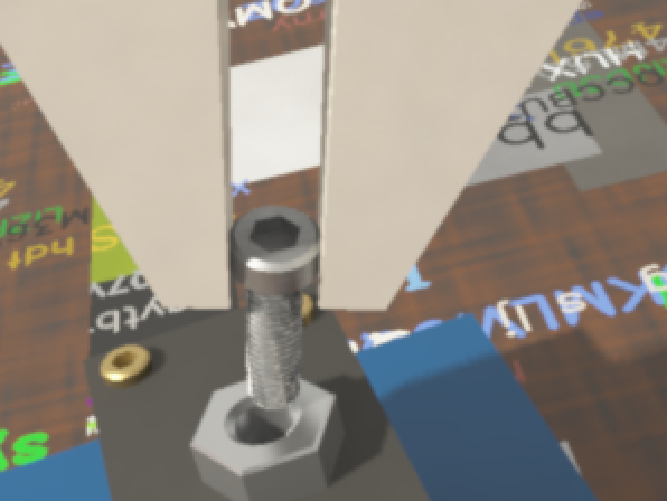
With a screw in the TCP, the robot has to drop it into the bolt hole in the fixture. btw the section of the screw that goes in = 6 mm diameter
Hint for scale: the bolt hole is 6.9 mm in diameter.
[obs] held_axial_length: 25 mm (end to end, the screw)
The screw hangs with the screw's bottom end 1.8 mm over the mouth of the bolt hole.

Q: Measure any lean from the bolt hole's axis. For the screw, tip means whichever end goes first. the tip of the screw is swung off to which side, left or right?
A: left
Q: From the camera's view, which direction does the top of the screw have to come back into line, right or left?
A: Left
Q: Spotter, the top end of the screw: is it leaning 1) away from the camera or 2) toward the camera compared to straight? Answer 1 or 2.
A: 2
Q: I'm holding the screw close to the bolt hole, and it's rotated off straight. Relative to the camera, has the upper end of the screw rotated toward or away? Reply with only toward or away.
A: toward
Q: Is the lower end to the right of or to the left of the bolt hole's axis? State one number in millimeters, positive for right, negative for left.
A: 2.1
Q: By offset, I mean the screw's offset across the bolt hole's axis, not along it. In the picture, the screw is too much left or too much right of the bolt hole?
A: Too much right
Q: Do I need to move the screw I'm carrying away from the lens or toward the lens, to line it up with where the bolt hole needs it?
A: I need to move it toward the lens.
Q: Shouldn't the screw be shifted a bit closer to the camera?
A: Yes
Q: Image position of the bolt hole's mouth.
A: (262, 417)
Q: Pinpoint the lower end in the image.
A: (273, 390)
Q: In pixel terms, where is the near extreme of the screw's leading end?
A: (279, 410)
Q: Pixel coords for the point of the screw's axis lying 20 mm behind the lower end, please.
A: (274, 267)
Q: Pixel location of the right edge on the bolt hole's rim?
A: (291, 408)
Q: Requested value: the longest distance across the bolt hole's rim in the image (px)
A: 61 px
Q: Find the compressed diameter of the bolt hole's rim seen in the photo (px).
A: 40 px
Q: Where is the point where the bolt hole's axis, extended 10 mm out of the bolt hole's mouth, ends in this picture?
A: (241, 350)
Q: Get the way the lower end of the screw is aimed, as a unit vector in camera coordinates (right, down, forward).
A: [-0.01, 0.70, 0.71]
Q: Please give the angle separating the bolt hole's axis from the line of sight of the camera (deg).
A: 49 deg
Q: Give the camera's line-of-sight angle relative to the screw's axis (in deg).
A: 38 deg
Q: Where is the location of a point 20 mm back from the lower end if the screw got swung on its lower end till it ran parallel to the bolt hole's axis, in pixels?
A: (232, 248)
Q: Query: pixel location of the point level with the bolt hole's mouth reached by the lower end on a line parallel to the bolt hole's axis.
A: (277, 402)
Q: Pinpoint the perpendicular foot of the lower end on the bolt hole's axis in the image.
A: (258, 405)
